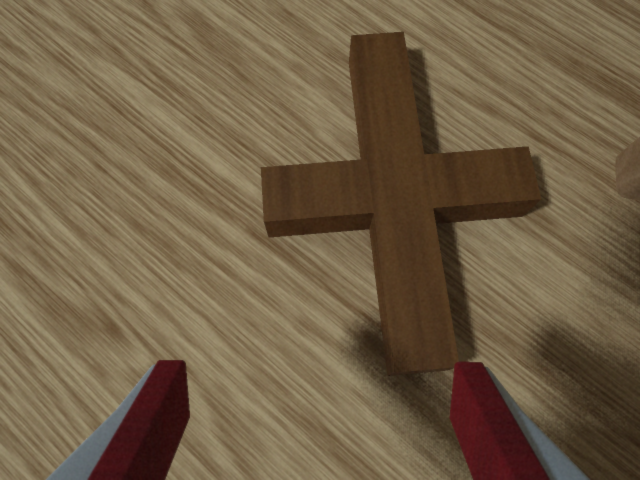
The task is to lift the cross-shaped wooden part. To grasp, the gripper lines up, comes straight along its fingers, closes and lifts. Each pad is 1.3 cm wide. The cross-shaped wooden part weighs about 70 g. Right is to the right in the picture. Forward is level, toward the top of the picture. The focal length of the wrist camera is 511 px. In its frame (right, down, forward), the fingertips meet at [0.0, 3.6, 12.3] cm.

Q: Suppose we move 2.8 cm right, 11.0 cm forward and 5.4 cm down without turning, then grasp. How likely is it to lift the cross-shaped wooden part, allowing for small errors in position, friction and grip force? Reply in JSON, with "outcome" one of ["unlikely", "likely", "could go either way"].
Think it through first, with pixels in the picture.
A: Open fingertips: [311, 113] and [466, 114]
Their height above the table: 3.1 cm
Way in: clear.
Between the pads: nothing. They close 0.8 cm short of it.
Answer: {"outcome": "unlikely"}

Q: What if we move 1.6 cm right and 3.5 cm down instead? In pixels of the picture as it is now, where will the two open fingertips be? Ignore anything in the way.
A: [267, 393] and [474, 394]

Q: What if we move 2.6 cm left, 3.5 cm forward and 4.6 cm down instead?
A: [153, 287] and [334, 288]

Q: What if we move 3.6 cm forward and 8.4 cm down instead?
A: [244, 306] and [395, 307]
